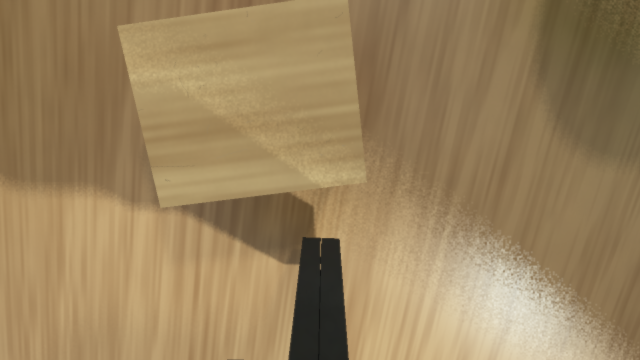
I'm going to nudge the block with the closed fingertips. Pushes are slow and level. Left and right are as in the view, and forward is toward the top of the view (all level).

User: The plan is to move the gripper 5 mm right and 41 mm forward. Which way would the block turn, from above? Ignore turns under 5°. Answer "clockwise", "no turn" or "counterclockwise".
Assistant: counterclockwise

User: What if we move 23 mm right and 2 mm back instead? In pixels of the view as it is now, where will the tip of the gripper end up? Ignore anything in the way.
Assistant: (389, 268)
